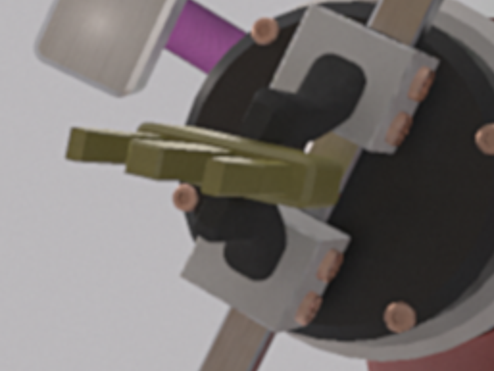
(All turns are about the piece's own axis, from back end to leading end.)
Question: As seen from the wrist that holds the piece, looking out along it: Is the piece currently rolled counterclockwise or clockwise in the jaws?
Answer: clockwise
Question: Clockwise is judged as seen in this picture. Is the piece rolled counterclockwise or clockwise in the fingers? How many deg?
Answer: 15° counterclockwise
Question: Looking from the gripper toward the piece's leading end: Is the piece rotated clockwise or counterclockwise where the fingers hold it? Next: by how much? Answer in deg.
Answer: 15° clockwise
